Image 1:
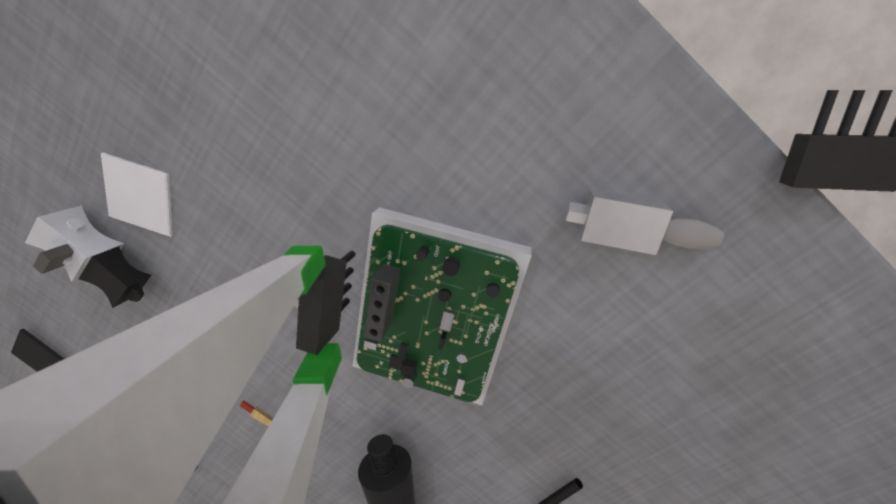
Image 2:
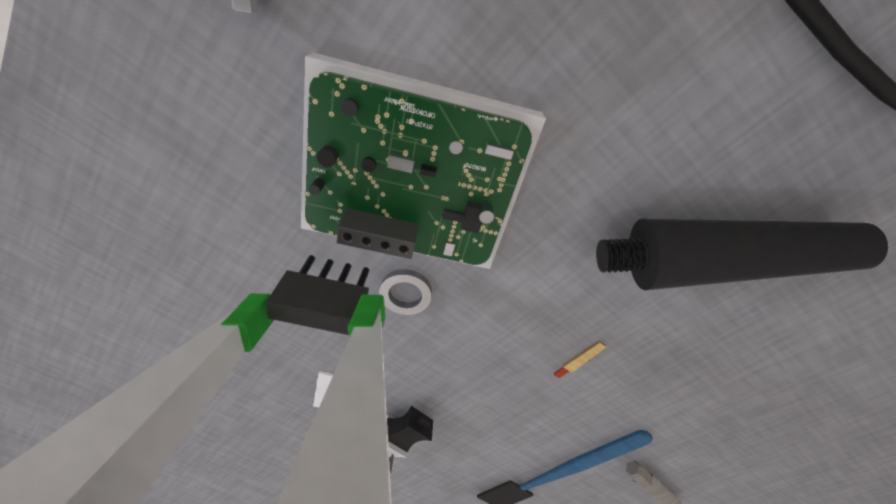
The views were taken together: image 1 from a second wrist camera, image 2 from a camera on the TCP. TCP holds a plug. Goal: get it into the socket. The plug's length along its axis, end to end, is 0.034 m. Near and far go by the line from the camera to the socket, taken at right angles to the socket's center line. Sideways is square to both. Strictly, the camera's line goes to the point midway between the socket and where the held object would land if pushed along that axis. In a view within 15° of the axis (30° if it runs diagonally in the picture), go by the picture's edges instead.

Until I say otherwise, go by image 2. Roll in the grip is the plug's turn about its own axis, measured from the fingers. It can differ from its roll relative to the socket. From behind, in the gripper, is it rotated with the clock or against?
with
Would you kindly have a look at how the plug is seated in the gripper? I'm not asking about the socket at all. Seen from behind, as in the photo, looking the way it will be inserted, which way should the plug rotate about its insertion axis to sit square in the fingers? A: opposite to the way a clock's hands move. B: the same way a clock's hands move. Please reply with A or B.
A
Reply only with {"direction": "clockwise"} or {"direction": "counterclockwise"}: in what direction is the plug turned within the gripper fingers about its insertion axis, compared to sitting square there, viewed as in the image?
{"direction": "clockwise"}
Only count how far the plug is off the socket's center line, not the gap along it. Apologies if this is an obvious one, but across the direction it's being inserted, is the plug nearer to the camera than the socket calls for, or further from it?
further
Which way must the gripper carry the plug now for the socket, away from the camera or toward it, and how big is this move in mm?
Toward the camera, 16.9 mm.
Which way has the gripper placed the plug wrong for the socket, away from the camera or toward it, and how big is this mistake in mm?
Away from the camera, 16.9 mm.
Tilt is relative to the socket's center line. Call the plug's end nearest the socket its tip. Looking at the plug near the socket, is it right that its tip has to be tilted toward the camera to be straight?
No
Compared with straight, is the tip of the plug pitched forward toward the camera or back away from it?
The tip is pitched forward toward the camera.
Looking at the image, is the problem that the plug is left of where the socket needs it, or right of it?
It's left of it.
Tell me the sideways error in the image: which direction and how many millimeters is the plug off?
Left, 10.9 mm
